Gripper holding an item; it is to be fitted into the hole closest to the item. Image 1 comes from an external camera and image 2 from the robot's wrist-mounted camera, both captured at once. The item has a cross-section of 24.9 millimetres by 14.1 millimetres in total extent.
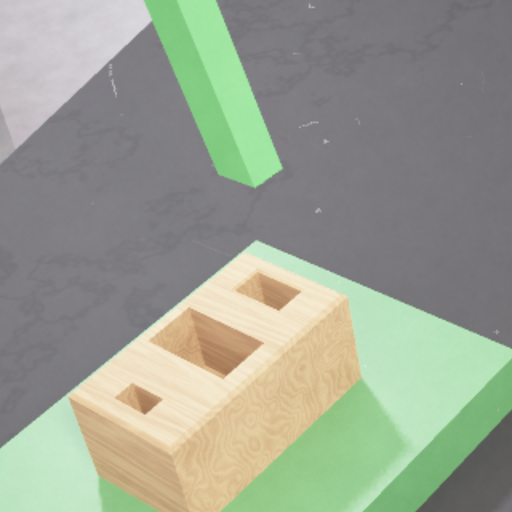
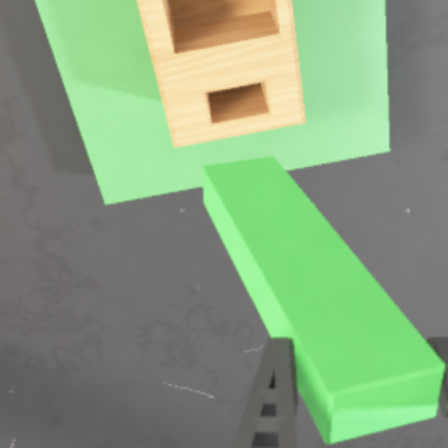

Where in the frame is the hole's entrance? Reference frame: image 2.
[238, 104]

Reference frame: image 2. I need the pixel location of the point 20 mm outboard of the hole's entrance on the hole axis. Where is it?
[242, 124]

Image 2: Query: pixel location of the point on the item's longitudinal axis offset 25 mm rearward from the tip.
[260, 212]

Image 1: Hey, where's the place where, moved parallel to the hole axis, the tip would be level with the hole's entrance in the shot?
[277, 293]

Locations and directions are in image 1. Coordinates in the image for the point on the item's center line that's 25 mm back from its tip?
[227, 117]

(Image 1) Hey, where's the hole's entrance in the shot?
[267, 289]

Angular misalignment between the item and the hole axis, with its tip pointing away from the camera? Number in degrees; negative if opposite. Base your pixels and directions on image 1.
-7

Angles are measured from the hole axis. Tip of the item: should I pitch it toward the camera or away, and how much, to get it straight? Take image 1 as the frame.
Away, 7°

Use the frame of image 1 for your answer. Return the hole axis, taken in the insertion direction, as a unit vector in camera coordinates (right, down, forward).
[0.11, 0.72, 0.69]

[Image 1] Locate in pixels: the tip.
[250, 172]

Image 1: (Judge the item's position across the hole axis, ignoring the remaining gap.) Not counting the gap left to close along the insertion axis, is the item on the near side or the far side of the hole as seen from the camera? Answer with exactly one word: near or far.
near

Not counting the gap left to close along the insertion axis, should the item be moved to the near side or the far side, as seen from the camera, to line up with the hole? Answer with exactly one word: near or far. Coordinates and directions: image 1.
far

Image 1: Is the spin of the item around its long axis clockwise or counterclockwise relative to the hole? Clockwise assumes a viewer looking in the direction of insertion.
Clockwise

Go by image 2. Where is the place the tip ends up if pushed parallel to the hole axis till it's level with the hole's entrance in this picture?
[225, 106]

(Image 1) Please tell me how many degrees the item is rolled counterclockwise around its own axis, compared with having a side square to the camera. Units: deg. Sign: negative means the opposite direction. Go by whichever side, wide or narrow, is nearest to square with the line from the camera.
+27

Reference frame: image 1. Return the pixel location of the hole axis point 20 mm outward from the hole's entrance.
[259, 252]

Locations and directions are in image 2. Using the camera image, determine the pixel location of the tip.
[238, 178]

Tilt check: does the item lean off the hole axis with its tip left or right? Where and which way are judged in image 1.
Right

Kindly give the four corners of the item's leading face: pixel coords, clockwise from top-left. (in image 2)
[203, 166], [270, 157], [270, 190], [205, 200]

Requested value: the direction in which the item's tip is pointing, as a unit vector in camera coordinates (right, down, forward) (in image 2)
[-0.29, -0.48, 0.83]
